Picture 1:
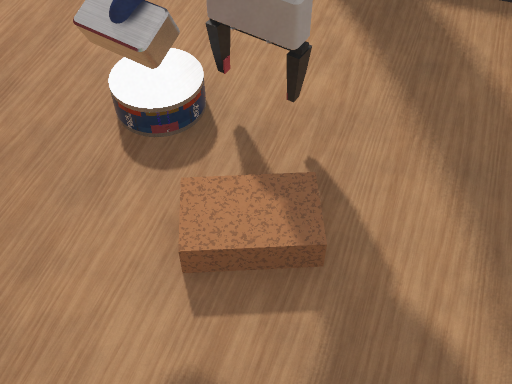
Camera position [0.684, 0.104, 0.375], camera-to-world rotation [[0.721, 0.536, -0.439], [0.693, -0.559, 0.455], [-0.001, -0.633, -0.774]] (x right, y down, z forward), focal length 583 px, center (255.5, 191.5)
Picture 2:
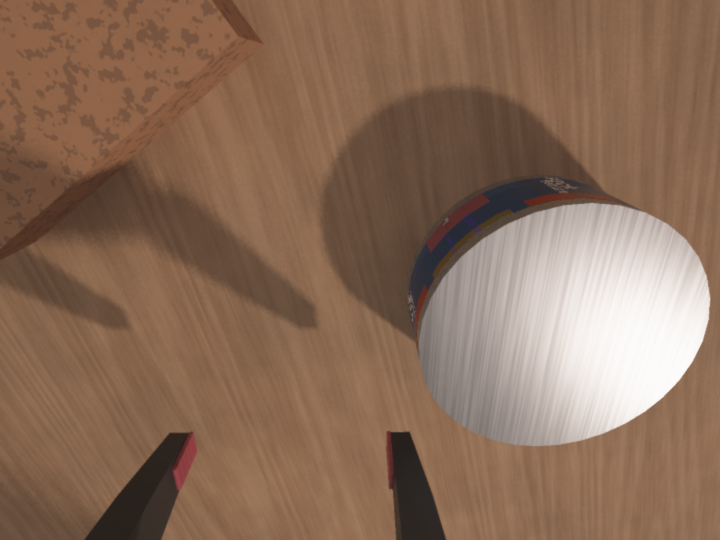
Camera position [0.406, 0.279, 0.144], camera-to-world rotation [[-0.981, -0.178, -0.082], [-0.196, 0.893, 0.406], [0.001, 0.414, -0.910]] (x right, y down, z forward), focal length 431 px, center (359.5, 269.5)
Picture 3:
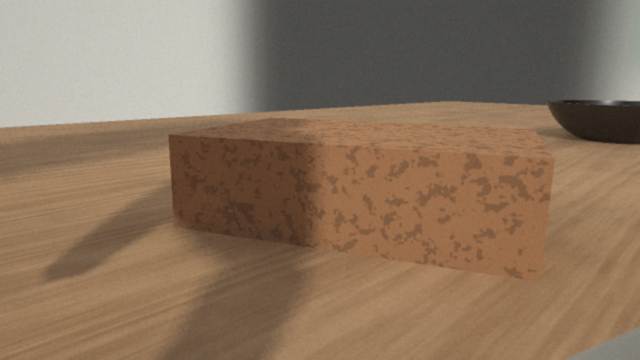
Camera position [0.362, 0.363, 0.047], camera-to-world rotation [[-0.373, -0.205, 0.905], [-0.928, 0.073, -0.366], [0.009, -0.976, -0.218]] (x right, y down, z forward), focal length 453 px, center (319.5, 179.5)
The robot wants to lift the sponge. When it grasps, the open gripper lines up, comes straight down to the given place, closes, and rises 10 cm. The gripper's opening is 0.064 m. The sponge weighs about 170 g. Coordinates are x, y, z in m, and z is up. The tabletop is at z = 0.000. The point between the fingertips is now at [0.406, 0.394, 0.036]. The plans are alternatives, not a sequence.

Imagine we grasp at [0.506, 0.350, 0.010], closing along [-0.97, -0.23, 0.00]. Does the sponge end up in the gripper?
No.

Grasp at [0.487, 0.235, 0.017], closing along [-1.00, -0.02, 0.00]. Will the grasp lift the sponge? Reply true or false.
false
